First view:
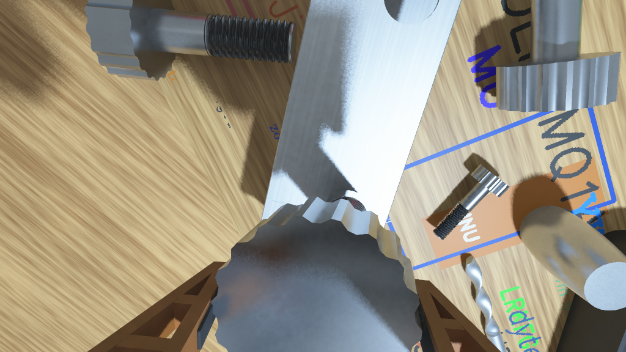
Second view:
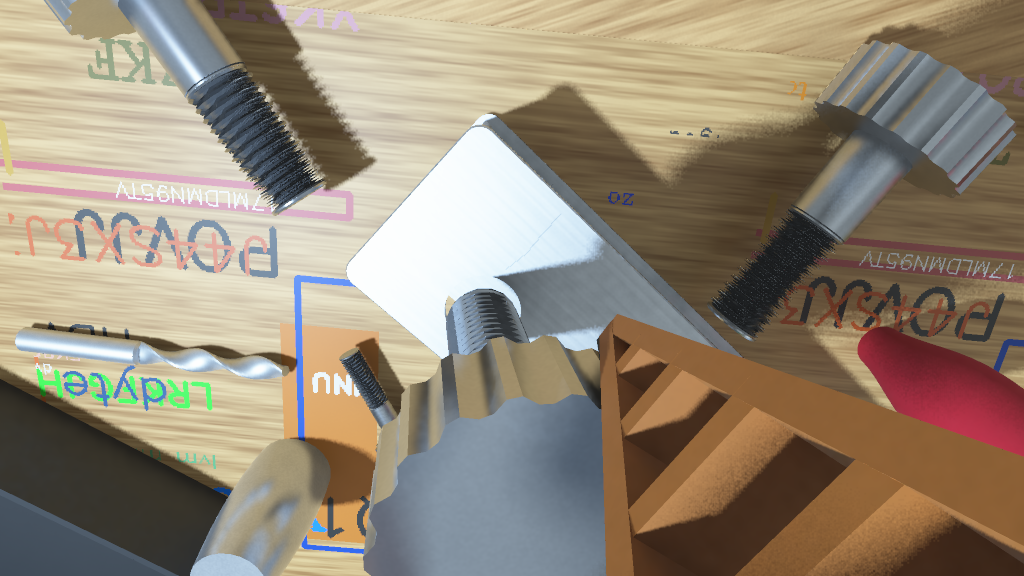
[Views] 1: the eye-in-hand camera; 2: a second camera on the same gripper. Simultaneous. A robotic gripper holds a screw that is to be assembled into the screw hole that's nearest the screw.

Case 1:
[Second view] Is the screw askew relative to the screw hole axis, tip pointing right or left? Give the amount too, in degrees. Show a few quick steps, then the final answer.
Tip at (482,321)
50 mm back along its center line: (506,414)
If it were straight, that would be at (466,418)
The difference has a component of 38.3 px right
At about 5.15 px/mm, that's 38.3 / 5.15 = 7.4 mm
Its rear end leans asin(7.4 / 50) = 9° that way, so its tip points left
=> left, 9°

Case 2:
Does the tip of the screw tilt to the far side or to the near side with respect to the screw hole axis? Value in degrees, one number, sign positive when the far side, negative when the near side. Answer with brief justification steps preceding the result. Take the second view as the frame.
Tip at (482,321)
50 mm back along its center line: (506,414)
If it were straight, that would be at (466,418)
The difference has a component of 8.2 px to the near side
At about 4.52 px/mm, that's 8.2 / 4.52 = 1.8 mm
Its rear end leans asin(1.8 / 50) = 2° that way, so its tip points to the far side
=> 2
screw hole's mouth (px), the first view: (346,212)
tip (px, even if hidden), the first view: (346,217)
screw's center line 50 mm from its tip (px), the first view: (332,258)
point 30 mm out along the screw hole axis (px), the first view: (345,241)
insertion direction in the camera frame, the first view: [0.09, -0.29, 0.95]
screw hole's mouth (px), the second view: (482,312)
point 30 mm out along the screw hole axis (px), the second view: (475,358)
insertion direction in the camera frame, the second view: [0.01, -0.33, 0.94]
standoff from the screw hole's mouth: 6.6 mm
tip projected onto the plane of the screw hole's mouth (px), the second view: (483,312)
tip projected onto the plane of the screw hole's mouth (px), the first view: (346,211)
